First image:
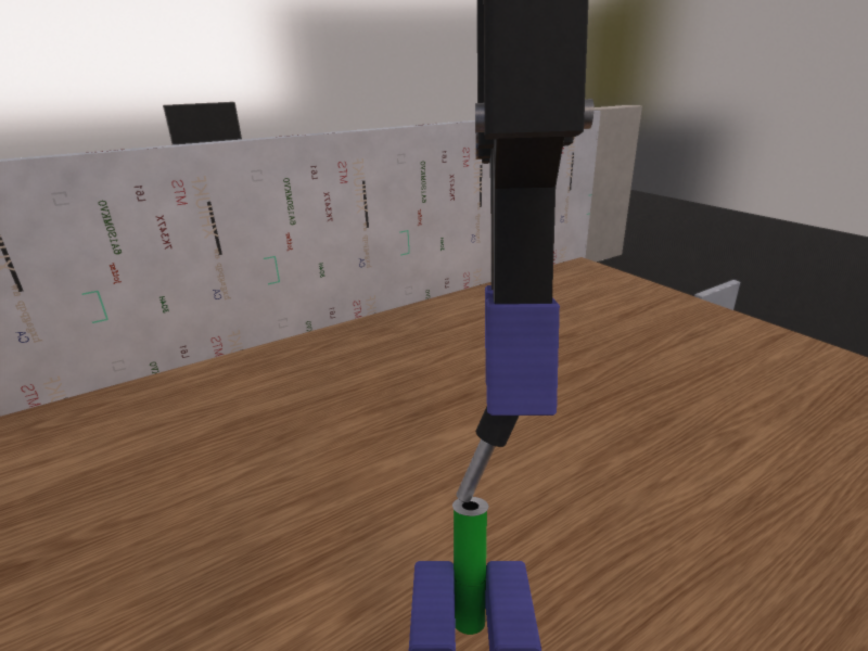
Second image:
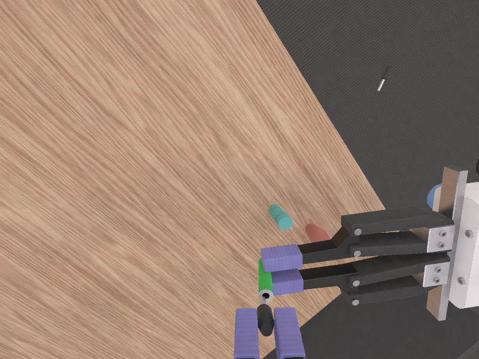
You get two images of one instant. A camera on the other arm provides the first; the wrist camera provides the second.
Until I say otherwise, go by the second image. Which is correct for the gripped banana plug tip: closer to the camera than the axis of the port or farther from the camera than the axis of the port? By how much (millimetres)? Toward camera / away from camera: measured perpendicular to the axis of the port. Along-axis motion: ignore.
1.9 mm farther
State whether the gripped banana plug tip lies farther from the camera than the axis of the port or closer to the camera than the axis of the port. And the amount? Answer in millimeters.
1.9 mm farther
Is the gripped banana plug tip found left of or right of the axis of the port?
left
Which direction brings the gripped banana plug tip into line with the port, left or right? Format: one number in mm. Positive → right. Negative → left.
2.1
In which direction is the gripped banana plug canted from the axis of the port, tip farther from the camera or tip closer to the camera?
farther
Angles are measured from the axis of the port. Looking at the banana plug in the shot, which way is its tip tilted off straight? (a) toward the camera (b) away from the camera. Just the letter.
b
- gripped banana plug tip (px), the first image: (462, 498)
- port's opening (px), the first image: (470, 505)
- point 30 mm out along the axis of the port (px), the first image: (471, 388)
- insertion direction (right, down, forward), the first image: [0.00, 0.98, 0.19]
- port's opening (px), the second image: (265, 295)
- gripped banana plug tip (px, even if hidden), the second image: (262, 299)
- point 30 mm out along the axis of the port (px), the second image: (268, 340)
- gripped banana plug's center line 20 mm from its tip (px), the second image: (264, 313)
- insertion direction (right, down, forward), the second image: [0.04, -0.30, 0.95]
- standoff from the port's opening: 0.7 mm
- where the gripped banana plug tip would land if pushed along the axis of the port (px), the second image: (262, 298)
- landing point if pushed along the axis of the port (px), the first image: (462, 501)
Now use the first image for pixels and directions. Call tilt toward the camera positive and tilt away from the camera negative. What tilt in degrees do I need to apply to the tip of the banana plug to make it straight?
+2°
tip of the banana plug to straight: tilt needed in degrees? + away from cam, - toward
-2°
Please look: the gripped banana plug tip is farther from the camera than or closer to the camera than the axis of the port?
farther
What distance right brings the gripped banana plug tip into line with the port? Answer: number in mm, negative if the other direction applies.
2.0
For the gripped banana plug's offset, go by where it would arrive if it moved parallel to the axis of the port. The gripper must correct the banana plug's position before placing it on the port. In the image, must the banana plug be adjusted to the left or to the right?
To the right
